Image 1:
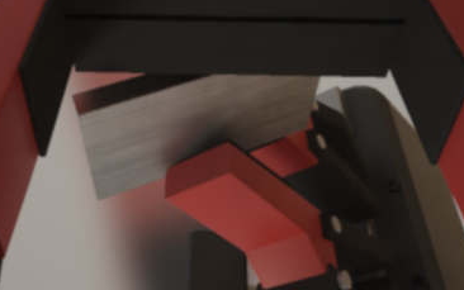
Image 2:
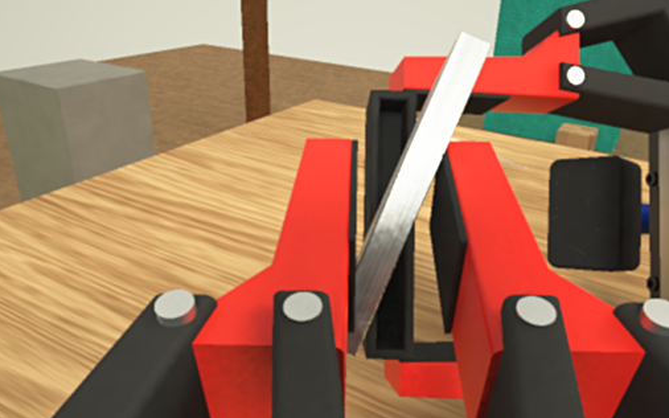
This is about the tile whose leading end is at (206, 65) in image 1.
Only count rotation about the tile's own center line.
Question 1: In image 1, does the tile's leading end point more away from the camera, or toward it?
Toward
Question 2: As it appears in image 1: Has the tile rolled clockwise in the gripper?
No
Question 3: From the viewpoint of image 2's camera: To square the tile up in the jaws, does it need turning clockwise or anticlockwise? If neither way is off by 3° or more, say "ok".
Anticlockwise
